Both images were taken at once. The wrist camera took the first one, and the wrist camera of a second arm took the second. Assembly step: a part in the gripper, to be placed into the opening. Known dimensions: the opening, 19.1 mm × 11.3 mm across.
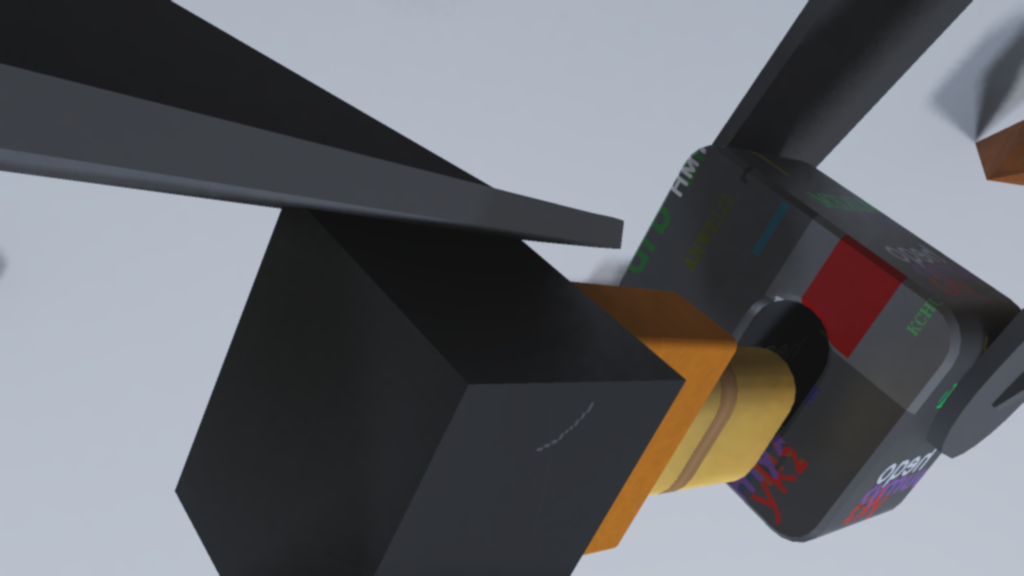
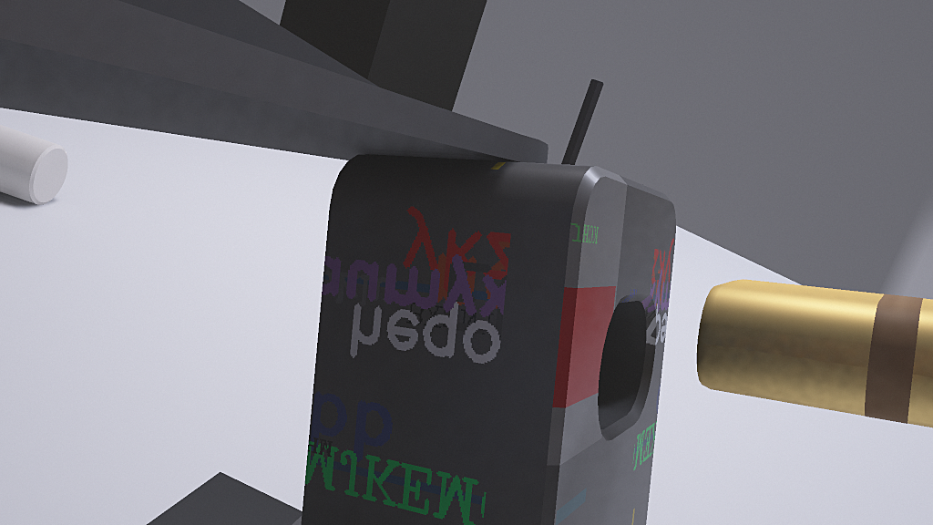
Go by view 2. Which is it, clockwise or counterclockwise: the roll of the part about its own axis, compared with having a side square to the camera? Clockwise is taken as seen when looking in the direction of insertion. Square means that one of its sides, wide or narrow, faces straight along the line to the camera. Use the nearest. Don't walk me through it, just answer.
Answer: counterclockwise
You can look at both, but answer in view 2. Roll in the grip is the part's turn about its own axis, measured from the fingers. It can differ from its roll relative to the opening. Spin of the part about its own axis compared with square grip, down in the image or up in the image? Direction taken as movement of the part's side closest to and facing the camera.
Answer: up
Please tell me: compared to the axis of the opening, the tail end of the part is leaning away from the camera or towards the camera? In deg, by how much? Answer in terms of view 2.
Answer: towards, 4°
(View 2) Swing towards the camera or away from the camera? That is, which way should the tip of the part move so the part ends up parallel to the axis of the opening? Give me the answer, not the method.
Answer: towards
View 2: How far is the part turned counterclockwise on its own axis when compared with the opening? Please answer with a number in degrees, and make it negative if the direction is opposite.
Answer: +4
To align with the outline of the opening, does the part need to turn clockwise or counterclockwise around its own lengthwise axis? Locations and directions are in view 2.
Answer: clockwise
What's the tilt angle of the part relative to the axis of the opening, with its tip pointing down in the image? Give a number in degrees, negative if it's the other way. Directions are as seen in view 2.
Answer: -1
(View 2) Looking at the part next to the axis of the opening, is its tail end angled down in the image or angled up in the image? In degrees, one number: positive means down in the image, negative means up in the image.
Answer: +1
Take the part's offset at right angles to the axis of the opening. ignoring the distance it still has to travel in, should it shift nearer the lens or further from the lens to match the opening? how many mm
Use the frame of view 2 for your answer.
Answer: nearer the lens, 2.3 mm
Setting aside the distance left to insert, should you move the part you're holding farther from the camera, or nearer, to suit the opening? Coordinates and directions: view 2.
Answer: Nearer
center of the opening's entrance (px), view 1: (765, 371)
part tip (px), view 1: (743, 414)
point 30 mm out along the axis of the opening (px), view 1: (604, 390)
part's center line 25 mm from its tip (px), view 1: (610, 424)
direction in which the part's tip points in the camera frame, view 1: [0.70, 0.06, 0.71]
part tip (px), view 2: (719, 330)
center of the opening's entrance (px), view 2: (630, 363)
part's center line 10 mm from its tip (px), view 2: (837, 346)
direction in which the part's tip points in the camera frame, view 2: [-0.87, -0.10, 0.49]
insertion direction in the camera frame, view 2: [-0.90, -0.10, 0.42]
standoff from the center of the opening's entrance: 7.3 mm
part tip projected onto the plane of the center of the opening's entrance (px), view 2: (641, 320)
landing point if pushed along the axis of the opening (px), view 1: (777, 409)
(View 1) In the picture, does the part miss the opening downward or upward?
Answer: It misses downward in the picture.
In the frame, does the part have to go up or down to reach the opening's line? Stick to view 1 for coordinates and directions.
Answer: It has to go up in the frame.
